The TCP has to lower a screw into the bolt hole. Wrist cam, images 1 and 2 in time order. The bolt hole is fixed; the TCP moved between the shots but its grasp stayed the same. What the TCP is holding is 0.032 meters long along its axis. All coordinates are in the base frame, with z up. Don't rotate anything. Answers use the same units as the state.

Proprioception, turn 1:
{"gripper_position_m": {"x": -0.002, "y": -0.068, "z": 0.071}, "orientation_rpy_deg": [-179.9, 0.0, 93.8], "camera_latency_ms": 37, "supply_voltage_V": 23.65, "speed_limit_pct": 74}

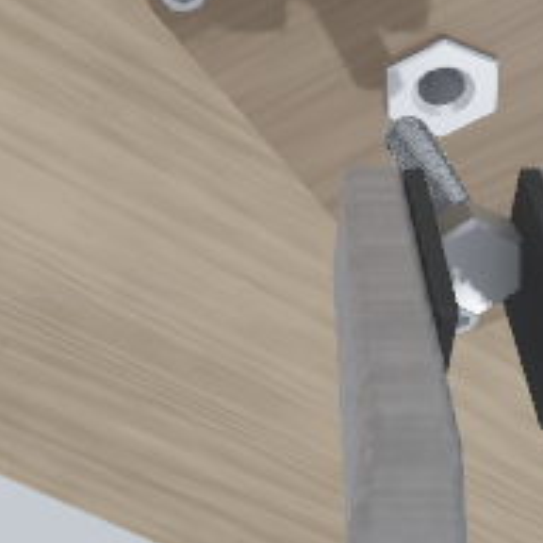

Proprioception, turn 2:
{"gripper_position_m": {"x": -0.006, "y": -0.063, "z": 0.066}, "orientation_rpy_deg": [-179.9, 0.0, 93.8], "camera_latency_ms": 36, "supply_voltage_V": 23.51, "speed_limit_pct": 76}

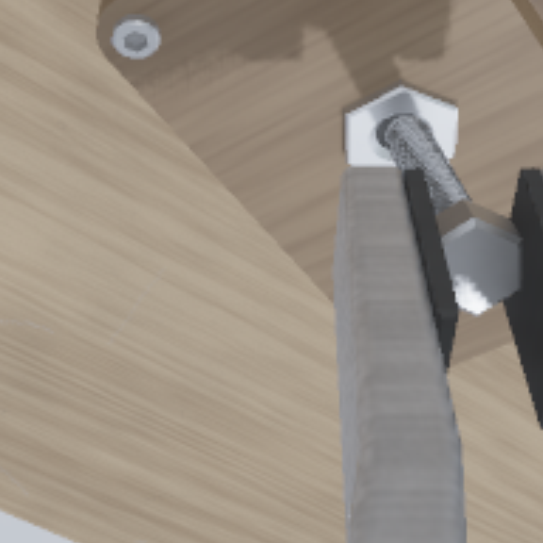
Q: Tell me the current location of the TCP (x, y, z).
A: {"x": -0.006, "y": -0.063, "z": 0.066}
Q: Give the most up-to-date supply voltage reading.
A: 23.51 V
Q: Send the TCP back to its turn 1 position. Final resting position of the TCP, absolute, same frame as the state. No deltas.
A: {"x": -0.002, "y": -0.068, "z": 0.071}
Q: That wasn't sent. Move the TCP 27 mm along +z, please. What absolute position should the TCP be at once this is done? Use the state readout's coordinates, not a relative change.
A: {"x": -0.006, "y": -0.063, "z": 0.093}
